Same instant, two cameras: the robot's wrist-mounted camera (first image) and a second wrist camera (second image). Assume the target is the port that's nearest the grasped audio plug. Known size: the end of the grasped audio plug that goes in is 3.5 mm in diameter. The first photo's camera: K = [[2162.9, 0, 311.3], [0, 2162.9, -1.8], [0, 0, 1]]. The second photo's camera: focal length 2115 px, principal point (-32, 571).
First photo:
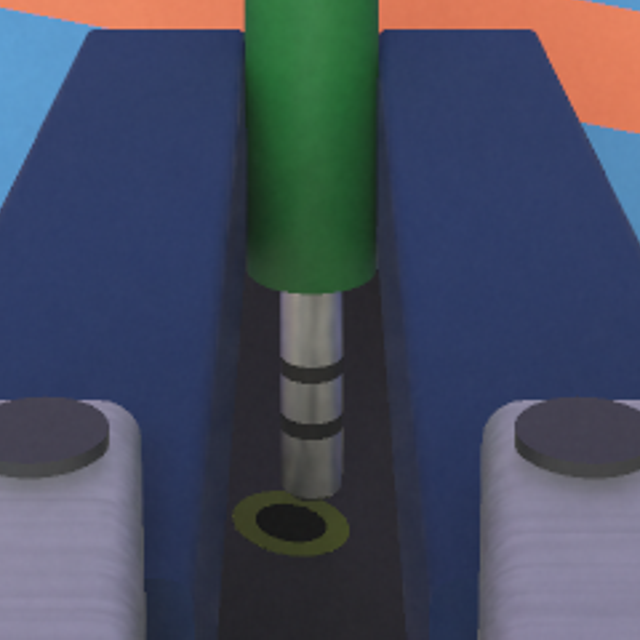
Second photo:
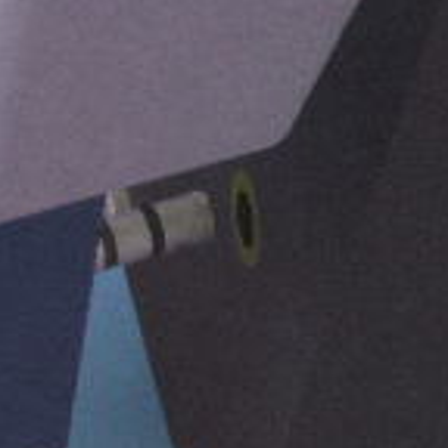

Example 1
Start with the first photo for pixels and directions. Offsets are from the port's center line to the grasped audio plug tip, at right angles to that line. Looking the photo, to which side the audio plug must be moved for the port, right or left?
Left

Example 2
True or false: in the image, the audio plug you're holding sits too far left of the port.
False

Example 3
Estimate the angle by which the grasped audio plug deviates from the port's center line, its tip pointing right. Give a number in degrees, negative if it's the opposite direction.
8

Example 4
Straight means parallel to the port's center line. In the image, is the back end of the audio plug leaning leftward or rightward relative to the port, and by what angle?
Leftward, 8°
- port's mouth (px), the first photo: (290, 523)
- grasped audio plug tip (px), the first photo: (311, 491)
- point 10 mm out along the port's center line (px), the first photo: (315, 370)
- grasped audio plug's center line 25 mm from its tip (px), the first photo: (311, 82)
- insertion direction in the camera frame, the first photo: [-0.14, 0.94, 0.30]
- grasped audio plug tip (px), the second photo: (211, 213)
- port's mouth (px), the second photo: (245, 218)
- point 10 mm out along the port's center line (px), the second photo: (106, 238)
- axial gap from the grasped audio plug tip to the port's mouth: 2.2 mm
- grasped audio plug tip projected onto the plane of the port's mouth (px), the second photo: (242, 208)
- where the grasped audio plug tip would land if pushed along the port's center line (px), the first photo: (306, 524)

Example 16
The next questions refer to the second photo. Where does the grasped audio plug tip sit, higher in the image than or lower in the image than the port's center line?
higher
